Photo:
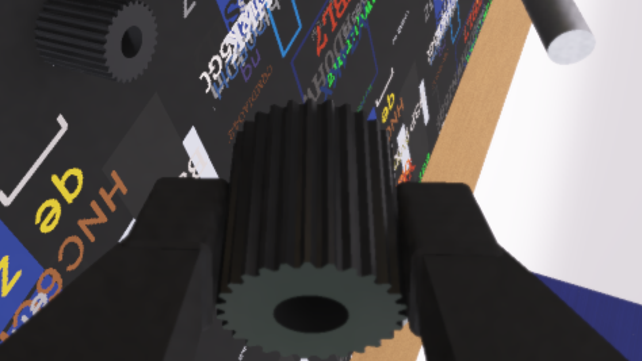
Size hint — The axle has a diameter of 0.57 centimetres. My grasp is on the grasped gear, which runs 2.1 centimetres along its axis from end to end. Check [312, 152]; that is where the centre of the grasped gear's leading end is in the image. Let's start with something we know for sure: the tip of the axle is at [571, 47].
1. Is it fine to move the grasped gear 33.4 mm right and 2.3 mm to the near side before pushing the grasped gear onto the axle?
No. Swing the grasped gear's tail end 6 degrees right, pivoting on its leading end. Then make that move, and slide it straight on.
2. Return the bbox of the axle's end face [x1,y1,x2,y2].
[547, 29, 595, 64]
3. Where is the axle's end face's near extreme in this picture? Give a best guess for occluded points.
[569, 31]
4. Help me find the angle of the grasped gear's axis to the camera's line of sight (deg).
51
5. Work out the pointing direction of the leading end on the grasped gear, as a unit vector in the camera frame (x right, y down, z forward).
[0.03, -0.65, 0.76]
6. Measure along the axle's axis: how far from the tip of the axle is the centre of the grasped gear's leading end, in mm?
3.1 mm
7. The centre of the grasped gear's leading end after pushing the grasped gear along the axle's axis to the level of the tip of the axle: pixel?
[310, 133]
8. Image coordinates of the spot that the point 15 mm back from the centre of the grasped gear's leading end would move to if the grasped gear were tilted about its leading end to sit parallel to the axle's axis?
[326, 260]
